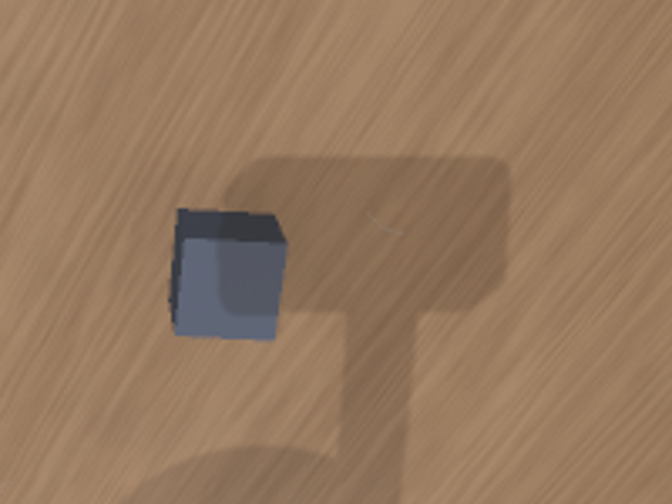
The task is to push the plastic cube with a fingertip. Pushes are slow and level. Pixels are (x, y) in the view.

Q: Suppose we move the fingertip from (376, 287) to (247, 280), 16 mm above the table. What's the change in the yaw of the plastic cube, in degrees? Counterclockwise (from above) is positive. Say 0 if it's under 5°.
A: 0
